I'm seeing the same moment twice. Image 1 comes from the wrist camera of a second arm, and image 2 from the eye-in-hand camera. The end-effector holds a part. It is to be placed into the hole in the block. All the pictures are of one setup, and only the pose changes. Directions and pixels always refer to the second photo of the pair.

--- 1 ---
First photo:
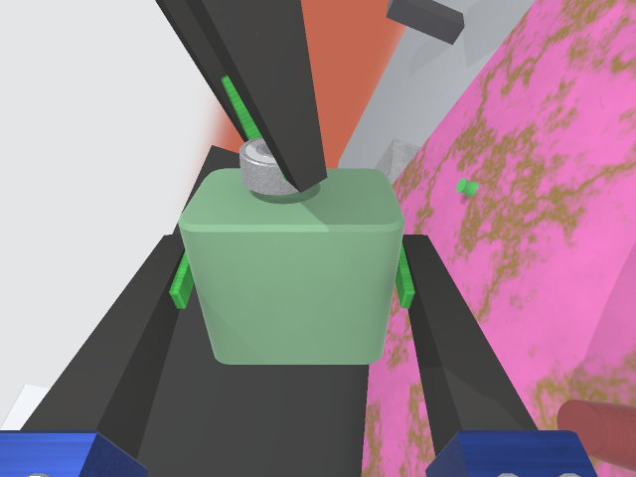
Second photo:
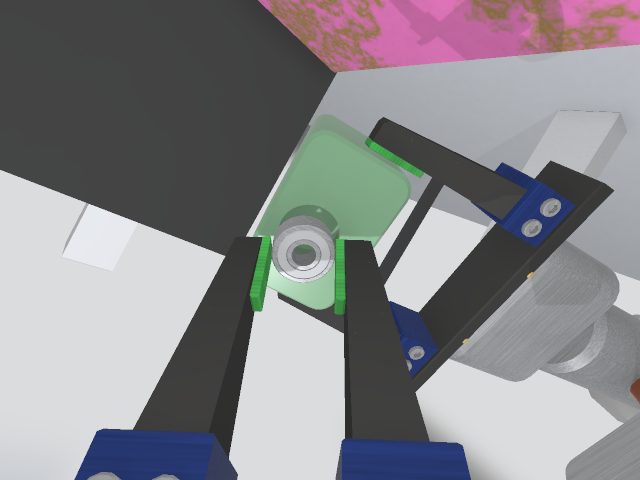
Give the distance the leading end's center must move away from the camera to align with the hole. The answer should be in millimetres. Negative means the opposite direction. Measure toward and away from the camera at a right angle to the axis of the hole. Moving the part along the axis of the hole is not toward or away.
-2.2
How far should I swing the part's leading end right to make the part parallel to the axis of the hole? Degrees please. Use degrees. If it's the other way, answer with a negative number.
5

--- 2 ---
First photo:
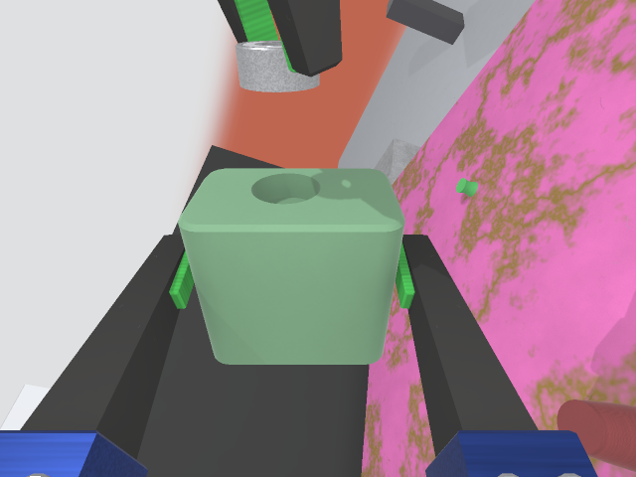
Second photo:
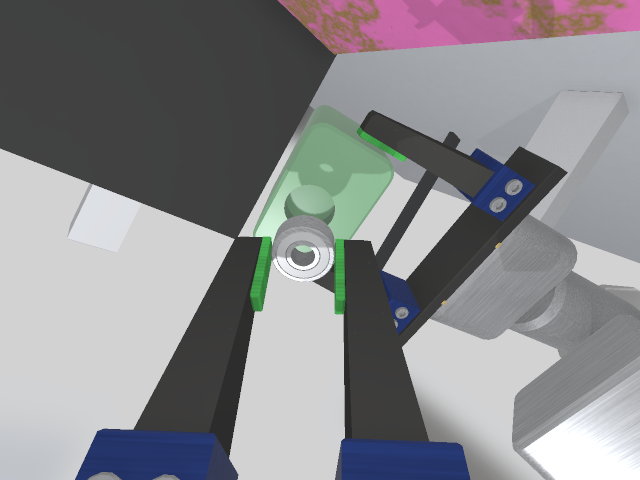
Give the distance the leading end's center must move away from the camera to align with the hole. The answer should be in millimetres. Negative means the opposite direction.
0.0
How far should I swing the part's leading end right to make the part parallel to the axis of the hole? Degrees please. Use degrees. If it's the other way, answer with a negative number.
0
